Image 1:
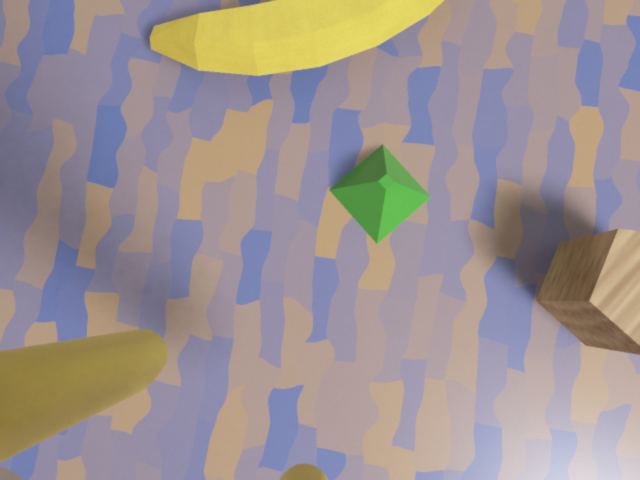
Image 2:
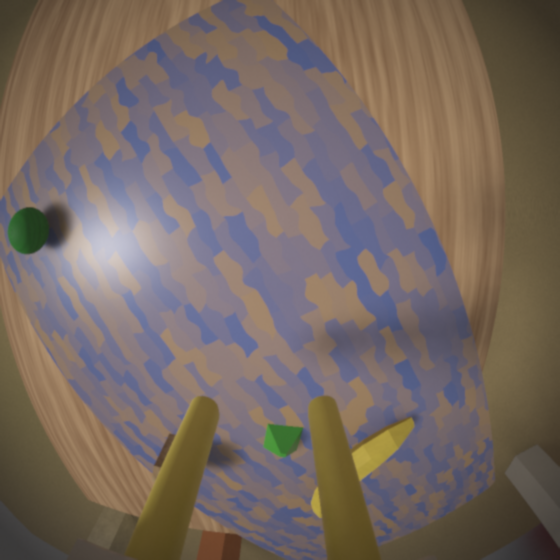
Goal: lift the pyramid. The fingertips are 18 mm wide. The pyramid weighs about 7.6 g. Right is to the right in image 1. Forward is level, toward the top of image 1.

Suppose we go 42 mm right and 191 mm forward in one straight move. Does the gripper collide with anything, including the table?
No.
